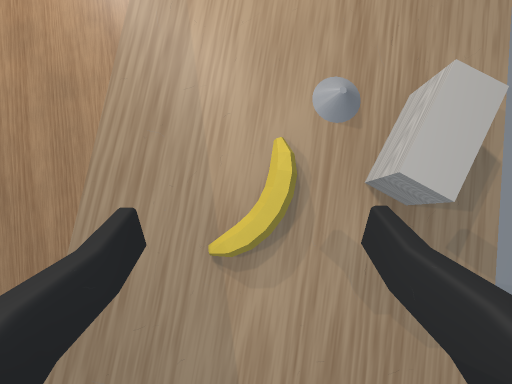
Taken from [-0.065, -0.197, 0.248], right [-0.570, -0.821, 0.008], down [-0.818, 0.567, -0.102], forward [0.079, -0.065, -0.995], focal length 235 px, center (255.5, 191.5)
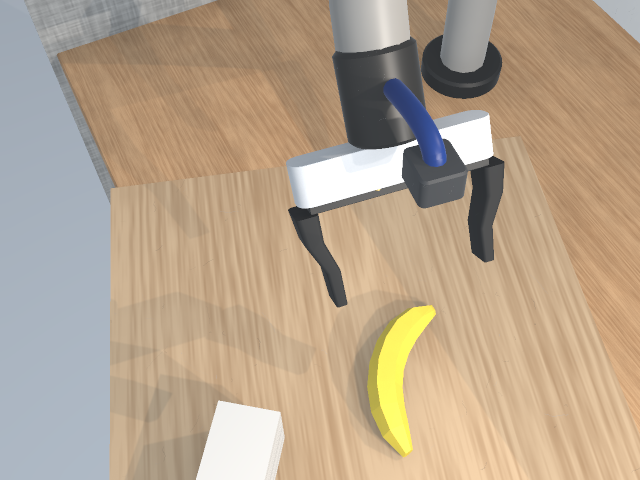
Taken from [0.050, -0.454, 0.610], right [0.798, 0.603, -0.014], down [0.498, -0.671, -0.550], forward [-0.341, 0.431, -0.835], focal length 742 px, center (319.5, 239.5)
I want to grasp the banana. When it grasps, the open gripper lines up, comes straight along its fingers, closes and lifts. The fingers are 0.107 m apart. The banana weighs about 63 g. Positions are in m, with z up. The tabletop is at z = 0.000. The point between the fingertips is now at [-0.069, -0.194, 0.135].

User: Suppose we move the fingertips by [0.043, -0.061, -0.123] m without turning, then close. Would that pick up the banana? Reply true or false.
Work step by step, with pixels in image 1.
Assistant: Open fingertips: [226, 152] and [330, 152]
Their height above the table: 0.011 m
Way in: clear.
The fingers overlap it by 0.025 m from their tips.
Width at the pads: 0.025 m
Once gripped, the pads press on it about 10° from head-on.
Weight: about 63 g
Center of mass: [264, 204]
The pads can hold that.
Answer: true

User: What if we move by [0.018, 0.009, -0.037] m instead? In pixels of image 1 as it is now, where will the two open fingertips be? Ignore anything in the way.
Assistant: [142, 209] and [310, 208]

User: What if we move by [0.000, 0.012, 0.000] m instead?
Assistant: [120, 242] and [346, 240]

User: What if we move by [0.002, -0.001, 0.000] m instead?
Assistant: [140, 223] and [364, 221]

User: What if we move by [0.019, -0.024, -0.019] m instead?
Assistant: [174, 174] and [362, 173]

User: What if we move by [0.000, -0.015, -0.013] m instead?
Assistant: [177, 210] and [376, 209]

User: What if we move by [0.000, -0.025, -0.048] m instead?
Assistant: [206, 203] and [361, 202]

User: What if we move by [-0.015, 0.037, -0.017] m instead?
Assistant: [112, 290] and [312, 288]

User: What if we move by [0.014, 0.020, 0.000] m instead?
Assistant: [89, 228] and [314, 226]
